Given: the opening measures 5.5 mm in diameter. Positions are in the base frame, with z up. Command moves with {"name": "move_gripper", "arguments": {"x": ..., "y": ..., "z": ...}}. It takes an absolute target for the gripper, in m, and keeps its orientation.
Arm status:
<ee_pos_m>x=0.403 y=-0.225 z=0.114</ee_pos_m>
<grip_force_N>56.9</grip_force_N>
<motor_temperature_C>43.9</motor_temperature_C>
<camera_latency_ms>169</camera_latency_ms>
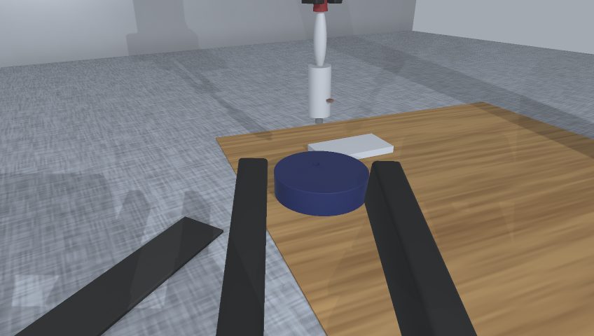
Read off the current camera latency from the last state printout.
169 ms
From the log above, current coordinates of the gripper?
x=0.403 y=-0.225 z=0.114
